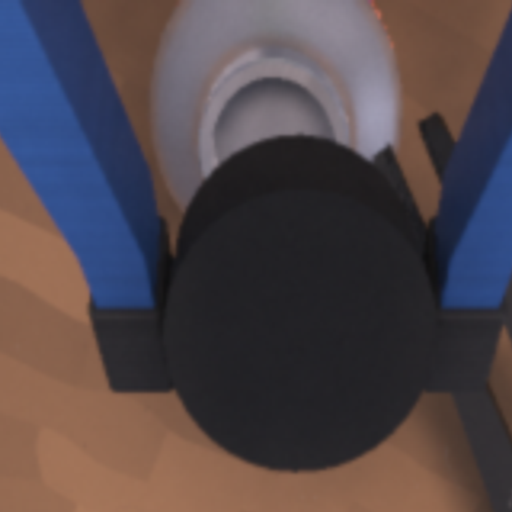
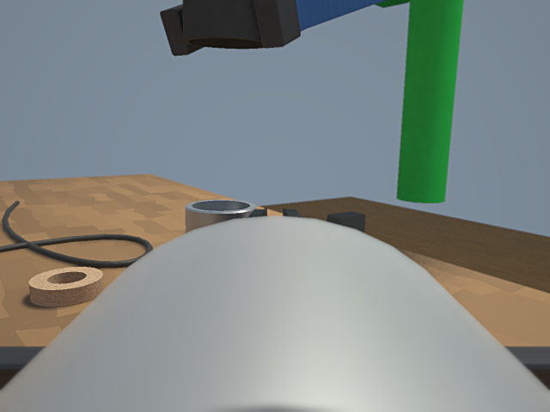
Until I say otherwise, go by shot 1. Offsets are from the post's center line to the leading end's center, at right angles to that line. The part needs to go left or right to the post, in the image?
Left

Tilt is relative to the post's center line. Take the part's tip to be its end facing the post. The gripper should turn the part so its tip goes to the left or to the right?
So the tip goes to the right.

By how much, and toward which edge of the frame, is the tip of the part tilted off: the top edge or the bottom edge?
2.1° toward the top edge
